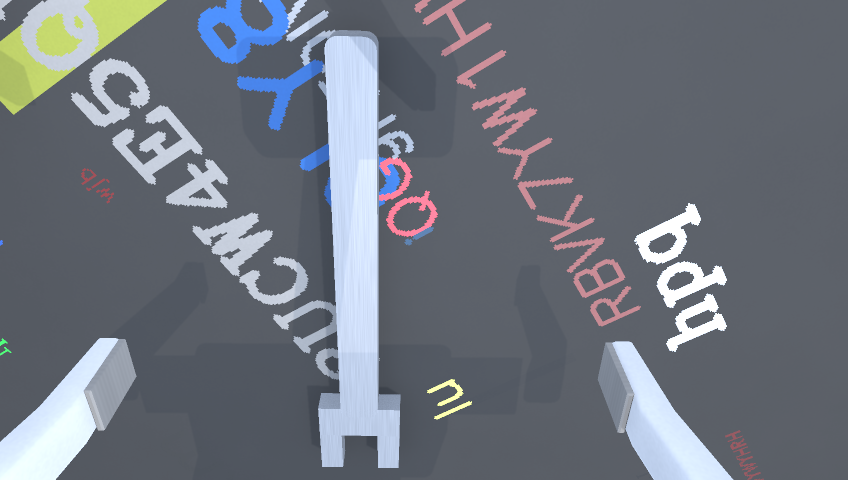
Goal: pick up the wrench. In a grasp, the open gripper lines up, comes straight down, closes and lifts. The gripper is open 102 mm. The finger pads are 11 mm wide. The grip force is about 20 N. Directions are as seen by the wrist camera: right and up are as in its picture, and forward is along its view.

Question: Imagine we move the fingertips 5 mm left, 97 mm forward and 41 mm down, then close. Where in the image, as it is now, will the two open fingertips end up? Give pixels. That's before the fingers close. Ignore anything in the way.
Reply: (243, 414) and (512, 415)

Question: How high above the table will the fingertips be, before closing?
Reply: 5 mm

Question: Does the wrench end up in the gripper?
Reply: Yes.
